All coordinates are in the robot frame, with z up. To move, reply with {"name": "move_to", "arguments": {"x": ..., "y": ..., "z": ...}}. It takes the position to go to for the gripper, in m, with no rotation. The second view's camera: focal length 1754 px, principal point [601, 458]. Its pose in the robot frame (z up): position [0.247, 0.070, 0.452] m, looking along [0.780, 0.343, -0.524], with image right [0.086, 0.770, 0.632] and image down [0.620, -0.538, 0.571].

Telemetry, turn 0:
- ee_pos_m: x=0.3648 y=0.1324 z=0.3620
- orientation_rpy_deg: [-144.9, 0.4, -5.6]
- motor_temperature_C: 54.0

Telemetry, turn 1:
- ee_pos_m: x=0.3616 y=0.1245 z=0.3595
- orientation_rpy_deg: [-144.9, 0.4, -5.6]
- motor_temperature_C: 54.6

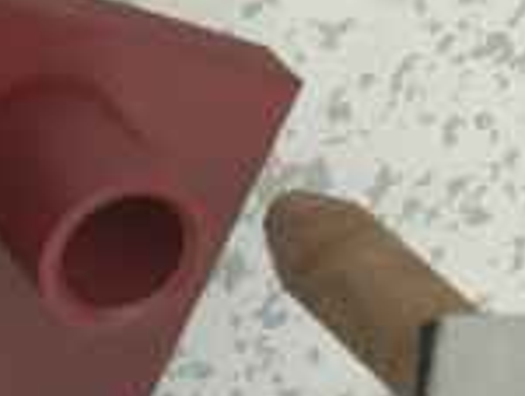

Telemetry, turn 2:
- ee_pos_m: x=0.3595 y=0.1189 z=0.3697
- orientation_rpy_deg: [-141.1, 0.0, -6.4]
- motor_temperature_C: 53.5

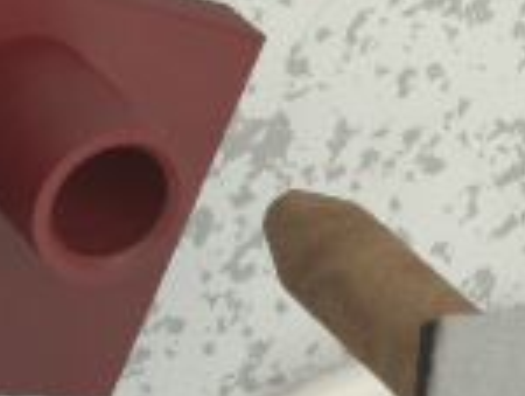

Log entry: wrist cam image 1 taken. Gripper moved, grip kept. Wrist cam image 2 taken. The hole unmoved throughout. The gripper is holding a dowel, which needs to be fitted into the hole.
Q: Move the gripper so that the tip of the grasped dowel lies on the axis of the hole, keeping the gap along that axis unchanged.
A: {"name": "move_to", "arguments": {"x": 0.3581, "y": 0.1069, "z": 0.3697}}
